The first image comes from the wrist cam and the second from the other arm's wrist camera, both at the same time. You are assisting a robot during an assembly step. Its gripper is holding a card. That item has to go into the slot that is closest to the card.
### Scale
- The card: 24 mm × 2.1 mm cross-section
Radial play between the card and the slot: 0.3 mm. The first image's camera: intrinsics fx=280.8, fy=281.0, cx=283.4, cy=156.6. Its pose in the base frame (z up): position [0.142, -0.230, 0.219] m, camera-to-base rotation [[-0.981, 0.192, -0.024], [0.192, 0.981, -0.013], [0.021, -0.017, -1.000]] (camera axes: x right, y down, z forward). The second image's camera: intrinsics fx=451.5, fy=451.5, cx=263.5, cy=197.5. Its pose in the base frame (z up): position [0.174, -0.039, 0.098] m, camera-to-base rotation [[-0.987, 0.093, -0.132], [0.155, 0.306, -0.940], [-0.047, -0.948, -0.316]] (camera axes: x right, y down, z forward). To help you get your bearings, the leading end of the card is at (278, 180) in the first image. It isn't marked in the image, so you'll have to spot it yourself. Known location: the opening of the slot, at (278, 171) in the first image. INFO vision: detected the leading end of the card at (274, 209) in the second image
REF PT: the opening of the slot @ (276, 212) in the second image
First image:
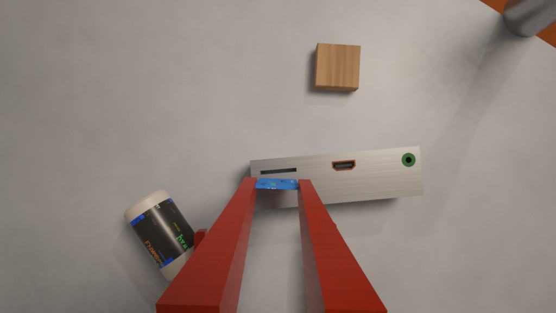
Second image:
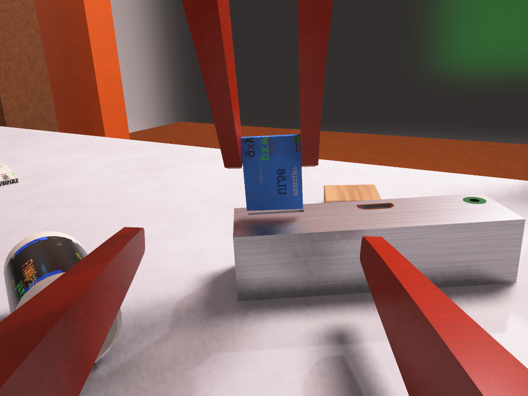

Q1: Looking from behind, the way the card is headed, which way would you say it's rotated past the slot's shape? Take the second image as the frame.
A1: Clockwise.

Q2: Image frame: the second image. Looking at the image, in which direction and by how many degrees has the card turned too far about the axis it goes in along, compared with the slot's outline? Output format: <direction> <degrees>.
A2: clockwise 7

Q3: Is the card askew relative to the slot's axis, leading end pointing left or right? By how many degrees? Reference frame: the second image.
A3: 1 degree right

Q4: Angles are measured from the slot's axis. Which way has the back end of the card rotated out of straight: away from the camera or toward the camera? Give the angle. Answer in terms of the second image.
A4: Toward the camera, 3°

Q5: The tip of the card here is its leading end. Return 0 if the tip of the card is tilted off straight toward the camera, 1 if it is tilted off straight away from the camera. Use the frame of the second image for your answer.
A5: 1

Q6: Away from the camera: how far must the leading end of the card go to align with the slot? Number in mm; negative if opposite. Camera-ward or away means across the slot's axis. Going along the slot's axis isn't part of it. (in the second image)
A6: 5.8
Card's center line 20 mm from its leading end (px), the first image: (277, 184)
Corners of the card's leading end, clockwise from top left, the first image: (260, 177), (296, 179), (296, 182), (259, 181)
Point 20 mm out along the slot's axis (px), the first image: (278, 172)
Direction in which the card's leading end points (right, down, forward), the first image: [0.00, -0.04, 1.00]
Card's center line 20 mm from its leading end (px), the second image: (272, 164)
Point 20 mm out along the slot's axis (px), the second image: (274, 168)
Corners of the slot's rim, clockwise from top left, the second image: (248, 213), (303, 209), (304, 211), (248, 215)
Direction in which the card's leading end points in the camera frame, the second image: [0.07, 0.93, 0.37]
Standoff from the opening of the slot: 3.7 mm
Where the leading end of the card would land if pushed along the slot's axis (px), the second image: (275, 217)
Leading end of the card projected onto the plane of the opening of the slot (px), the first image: (278, 179)
